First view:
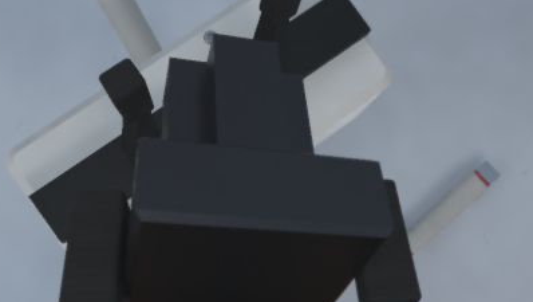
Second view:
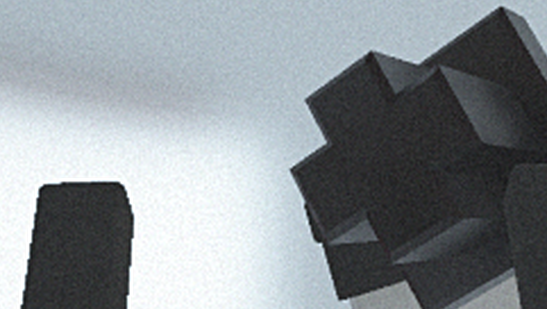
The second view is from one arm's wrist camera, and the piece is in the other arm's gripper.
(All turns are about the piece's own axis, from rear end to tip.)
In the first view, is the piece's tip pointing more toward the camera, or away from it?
away
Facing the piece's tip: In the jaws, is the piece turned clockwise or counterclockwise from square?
counterclockwise
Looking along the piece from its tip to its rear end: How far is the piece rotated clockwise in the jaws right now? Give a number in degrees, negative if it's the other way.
-13
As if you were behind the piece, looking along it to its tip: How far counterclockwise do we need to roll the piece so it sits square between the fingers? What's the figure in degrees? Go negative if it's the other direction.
13
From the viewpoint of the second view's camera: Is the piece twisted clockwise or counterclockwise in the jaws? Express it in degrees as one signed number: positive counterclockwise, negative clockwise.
13
